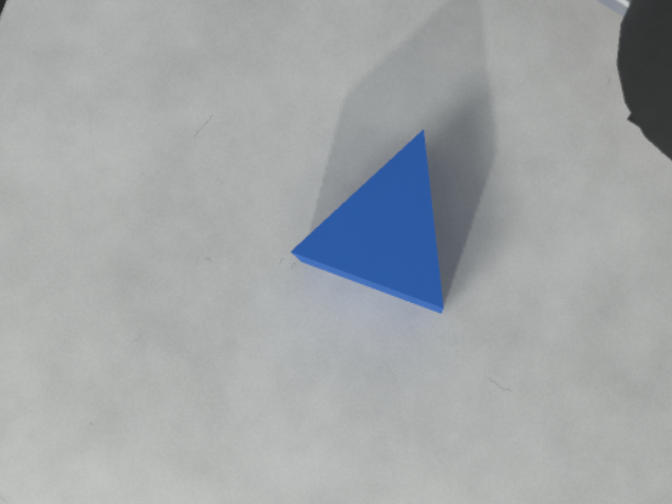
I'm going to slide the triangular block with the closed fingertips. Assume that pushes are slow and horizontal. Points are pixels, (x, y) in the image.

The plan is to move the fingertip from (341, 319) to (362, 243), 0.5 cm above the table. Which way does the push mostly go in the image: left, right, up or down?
up

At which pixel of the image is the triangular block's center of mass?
(387, 235)

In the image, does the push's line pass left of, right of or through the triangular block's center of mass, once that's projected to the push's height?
Left of it

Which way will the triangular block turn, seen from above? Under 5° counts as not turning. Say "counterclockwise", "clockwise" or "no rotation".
clockwise
